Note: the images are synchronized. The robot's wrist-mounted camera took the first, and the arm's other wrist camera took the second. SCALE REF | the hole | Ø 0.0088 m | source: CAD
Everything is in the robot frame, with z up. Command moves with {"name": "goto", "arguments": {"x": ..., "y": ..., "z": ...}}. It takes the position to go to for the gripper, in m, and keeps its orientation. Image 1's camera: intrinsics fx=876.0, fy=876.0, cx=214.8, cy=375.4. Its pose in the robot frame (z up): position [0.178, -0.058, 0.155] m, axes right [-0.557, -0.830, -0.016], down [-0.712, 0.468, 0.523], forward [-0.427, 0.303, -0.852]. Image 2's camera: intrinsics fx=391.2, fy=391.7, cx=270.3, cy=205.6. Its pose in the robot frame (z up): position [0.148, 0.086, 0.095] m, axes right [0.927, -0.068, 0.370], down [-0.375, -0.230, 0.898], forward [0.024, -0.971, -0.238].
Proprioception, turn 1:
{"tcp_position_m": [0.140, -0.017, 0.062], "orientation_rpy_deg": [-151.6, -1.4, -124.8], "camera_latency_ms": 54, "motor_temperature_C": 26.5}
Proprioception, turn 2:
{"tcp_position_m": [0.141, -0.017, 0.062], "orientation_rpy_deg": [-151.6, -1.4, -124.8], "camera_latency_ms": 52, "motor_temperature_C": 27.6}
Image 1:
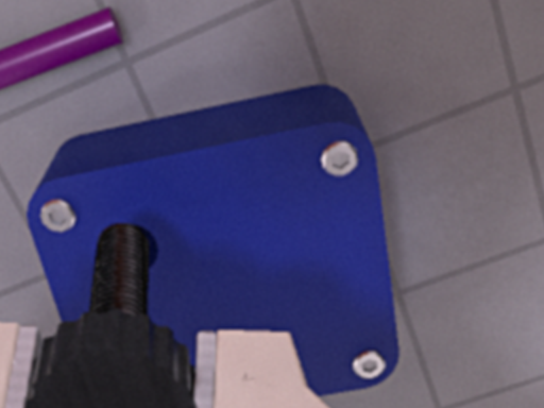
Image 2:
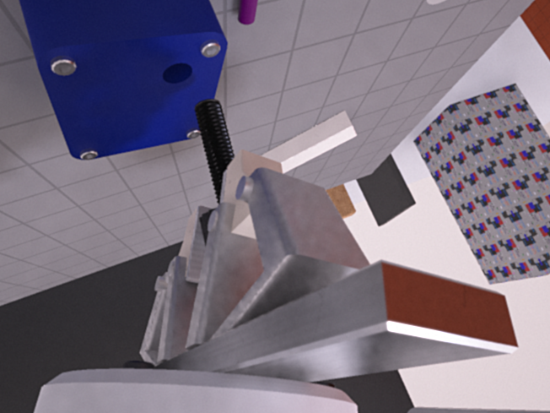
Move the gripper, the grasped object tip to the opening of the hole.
{"name": "goto", "arguments": {"x": 0.137, "y": -0.014, "z": 0.051}}
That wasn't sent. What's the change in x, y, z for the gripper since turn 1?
[0.001, 0.000, 0.000]
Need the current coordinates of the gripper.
[0.141, -0.017, 0.062]
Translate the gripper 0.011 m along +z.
{"name": "goto", "arguments": {"x": 0.141, "y": -0.017, "z": 0.073}}
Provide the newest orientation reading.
[-151.6, -1.4, -124.8]
